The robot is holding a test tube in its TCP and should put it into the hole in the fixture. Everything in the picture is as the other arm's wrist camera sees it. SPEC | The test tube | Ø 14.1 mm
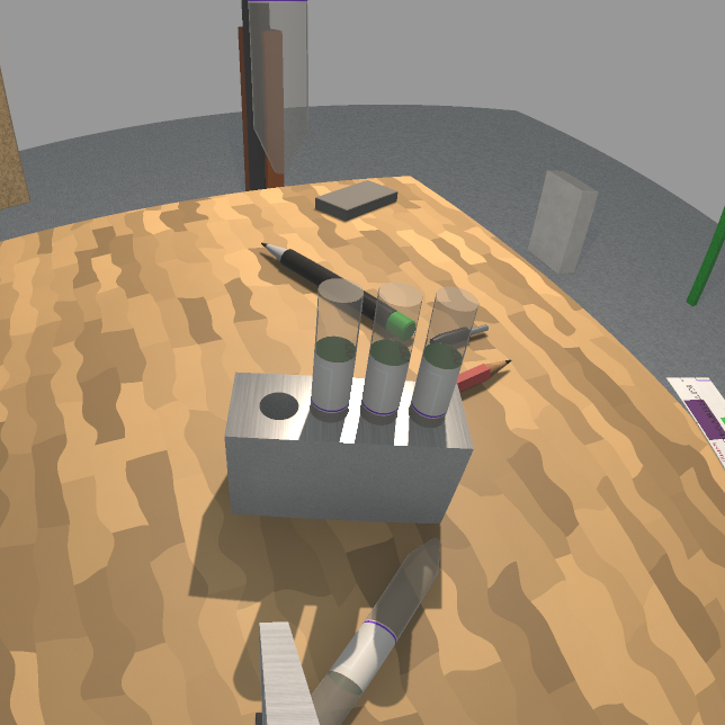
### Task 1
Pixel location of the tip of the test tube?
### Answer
(281, 171)

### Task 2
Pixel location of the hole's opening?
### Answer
(279, 405)

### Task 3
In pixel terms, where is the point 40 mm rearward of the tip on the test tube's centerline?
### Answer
(278, 26)

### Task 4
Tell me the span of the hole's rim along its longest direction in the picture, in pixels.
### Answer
39 px

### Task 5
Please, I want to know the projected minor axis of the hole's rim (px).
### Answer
28 px

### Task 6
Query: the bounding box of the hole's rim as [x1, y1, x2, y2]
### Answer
[259, 392, 298, 420]

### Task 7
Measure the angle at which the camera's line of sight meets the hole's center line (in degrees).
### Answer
45°

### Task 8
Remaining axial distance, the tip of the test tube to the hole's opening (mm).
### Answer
89 mm

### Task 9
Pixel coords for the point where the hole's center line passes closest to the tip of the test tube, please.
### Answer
(280, 171)

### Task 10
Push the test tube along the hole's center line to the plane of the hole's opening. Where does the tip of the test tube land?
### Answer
(279, 406)

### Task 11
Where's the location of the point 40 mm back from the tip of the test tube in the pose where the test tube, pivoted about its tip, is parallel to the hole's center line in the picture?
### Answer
(278, 26)

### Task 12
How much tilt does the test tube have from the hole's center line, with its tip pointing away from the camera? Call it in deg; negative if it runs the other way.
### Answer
0
